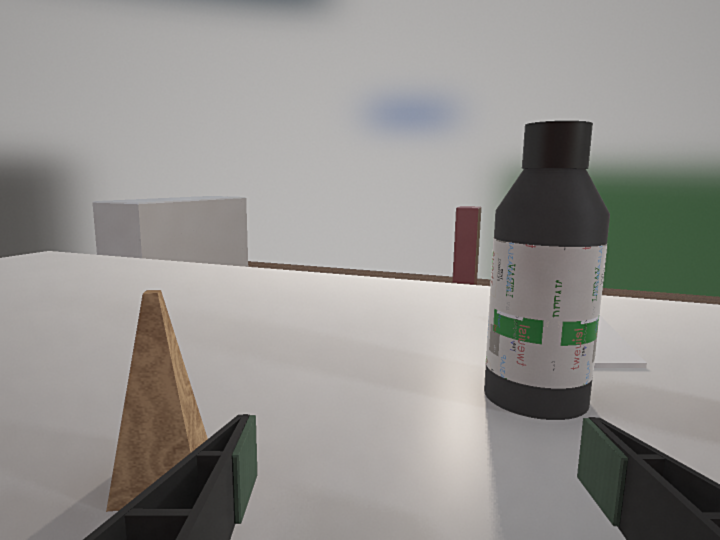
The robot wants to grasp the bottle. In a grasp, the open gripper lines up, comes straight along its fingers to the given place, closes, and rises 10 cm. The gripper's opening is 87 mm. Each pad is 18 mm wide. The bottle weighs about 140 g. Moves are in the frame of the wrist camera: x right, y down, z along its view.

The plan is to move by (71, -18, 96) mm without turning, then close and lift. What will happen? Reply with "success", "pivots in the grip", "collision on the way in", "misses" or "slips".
success
